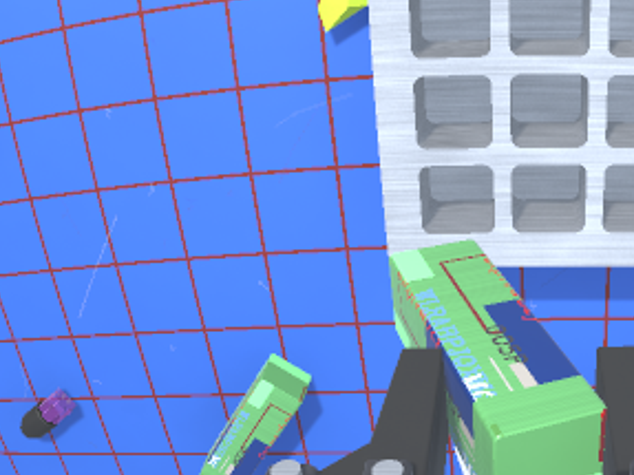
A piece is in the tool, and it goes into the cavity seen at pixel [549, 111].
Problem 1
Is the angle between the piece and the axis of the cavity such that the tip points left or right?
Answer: Left
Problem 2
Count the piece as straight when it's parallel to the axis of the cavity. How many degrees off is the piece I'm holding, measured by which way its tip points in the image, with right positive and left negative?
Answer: -21°
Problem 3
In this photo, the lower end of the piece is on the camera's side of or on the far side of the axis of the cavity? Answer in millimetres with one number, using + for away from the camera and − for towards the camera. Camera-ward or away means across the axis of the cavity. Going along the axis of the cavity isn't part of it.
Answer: 18.8
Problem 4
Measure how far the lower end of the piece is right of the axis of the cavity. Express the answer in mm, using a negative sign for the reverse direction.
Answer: -28.2
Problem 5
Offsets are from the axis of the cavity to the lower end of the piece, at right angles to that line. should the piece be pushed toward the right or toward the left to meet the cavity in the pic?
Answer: toward the right
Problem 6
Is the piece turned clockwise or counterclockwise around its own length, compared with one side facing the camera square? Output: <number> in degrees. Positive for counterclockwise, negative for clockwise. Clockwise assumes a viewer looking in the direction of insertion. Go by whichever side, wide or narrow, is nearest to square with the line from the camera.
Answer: -25
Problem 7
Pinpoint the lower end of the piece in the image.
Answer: [434, 285]
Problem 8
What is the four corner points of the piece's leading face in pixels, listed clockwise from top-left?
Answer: [387, 253], [475, 237], [478, 314], [395, 331]
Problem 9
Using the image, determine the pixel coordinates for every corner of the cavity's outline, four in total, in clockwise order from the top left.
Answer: [510, 74], [589, 74], [587, 147], [511, 147]
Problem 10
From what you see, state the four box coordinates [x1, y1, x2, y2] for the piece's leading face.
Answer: [387, 237, 478, 331]
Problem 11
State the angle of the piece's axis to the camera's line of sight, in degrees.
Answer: 32
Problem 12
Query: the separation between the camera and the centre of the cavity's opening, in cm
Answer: 26.2 cm
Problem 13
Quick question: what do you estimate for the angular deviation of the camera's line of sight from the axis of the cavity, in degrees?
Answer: 15
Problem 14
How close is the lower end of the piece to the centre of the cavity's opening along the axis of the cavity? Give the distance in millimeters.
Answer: Unclear at this size: about 83 to 110 mm. A closer look would settle it.
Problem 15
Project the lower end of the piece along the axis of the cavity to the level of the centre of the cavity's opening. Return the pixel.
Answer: [458, 162]
